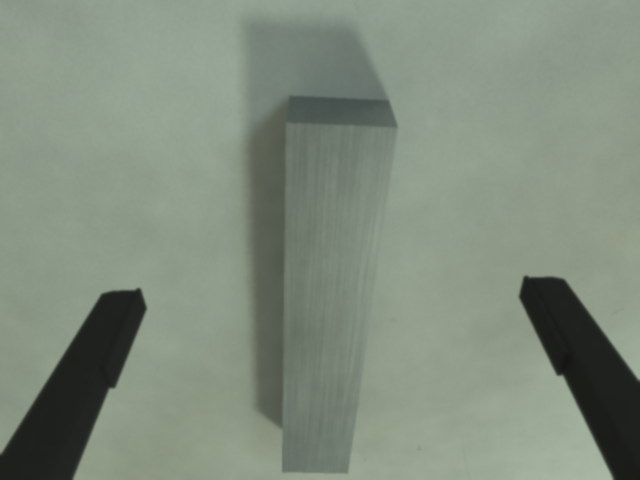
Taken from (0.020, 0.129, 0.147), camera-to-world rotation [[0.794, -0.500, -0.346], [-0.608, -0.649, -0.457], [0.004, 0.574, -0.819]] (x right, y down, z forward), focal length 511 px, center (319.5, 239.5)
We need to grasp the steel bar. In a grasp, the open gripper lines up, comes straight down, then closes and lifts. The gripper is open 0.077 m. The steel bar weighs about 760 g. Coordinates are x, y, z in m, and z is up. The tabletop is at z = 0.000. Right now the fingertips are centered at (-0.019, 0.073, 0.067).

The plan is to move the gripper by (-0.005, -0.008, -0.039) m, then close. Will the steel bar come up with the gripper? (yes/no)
no

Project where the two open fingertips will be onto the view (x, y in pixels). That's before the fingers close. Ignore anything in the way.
(194, 228) and (471, 219)

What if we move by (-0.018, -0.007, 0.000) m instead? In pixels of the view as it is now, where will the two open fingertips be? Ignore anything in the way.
(112, 353) and (457, 343)
